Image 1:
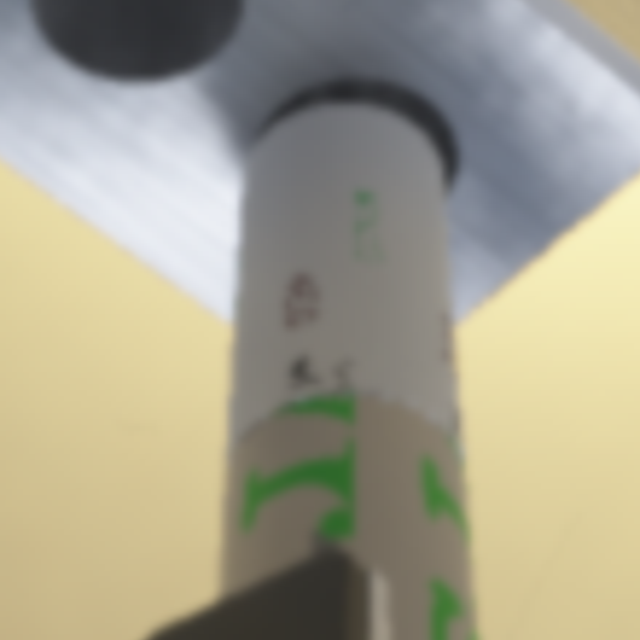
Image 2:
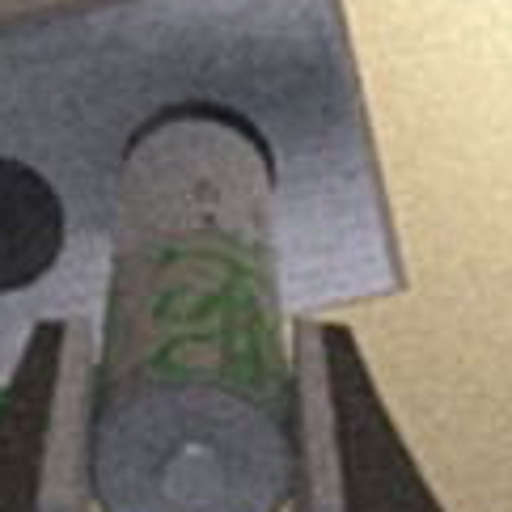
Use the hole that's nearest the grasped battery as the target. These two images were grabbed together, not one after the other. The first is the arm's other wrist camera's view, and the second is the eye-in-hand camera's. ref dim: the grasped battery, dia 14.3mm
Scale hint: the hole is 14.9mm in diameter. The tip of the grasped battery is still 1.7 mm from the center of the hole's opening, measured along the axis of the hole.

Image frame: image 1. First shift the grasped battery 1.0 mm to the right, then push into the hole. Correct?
Yes. It's already straight, so go ahead.
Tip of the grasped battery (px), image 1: [342, 182]
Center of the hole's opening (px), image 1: [356, 162]
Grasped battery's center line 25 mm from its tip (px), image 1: [345, 480]
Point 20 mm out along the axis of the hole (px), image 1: [360, 386]
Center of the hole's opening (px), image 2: [198, 174]
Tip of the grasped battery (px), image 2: [194, 190]
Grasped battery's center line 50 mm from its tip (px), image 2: [191, 470]
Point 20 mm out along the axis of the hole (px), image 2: [197, 261]
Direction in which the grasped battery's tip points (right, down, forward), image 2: [0.01, -0.44, 0.90]
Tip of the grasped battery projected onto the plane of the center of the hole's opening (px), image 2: [194, 183]
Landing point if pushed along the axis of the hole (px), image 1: [341, 165]
